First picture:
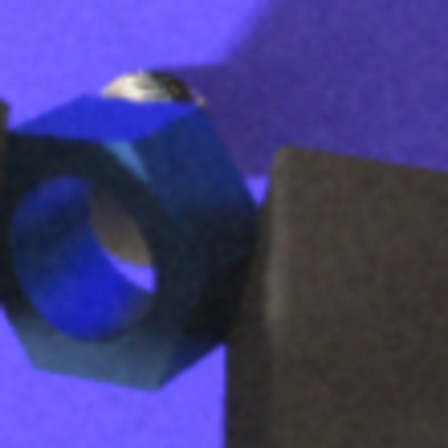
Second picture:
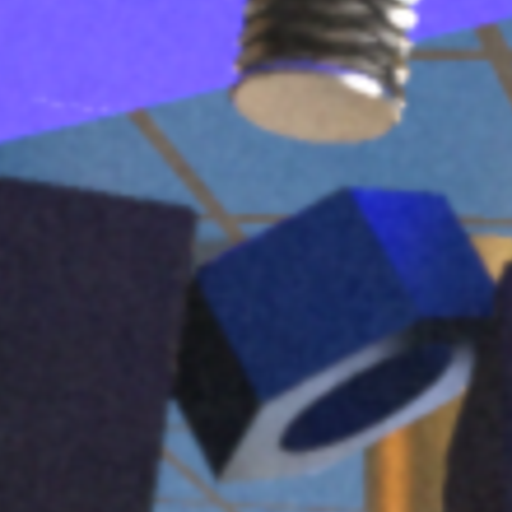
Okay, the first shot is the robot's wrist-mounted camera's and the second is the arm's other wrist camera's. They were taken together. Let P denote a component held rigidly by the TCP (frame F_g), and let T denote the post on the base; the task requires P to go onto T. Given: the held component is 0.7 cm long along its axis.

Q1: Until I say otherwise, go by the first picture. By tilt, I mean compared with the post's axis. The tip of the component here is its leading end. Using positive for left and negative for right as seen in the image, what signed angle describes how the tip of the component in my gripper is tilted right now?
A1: -35°
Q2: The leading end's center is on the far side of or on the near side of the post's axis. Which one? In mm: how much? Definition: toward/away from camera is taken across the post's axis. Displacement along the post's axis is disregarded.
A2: Near side, 2.3 mm
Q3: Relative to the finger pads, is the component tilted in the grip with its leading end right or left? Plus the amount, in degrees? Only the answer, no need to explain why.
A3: Right, 34°
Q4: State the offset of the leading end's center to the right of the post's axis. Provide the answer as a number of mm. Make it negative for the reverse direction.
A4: 0.2
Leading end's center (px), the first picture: [156, 216]
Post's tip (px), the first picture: [151, 207]
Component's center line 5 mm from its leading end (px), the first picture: [100, 248]
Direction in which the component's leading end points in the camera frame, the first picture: [0.58, -0.24, 0.78]
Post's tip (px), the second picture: [314, 109]
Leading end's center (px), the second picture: [295, 269]
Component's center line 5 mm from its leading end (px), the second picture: [347, 364]
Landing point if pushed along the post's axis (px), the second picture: [314, 130]
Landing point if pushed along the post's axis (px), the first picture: [153, 168]
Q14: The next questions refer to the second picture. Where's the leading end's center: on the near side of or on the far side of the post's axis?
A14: Far side
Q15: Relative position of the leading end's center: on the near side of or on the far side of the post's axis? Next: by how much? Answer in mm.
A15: Far side, 2.3 mm
